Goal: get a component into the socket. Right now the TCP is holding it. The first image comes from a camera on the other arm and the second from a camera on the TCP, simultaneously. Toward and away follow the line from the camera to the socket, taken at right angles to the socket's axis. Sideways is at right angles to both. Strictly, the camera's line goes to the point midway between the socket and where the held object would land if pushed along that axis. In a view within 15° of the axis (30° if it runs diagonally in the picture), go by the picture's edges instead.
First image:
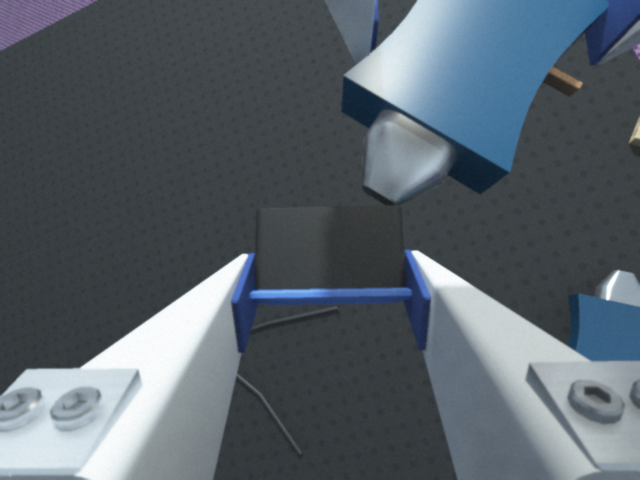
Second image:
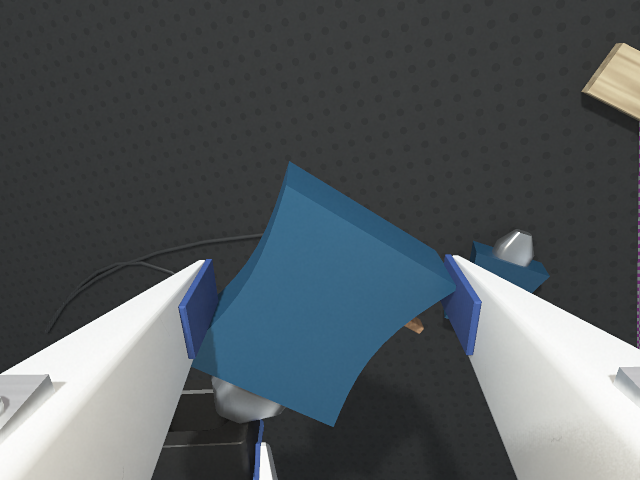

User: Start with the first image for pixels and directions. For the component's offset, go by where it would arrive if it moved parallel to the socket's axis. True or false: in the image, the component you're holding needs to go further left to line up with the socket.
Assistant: True
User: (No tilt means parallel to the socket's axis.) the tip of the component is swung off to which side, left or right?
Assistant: left
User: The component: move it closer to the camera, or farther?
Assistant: Farther
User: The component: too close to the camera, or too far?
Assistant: Too close
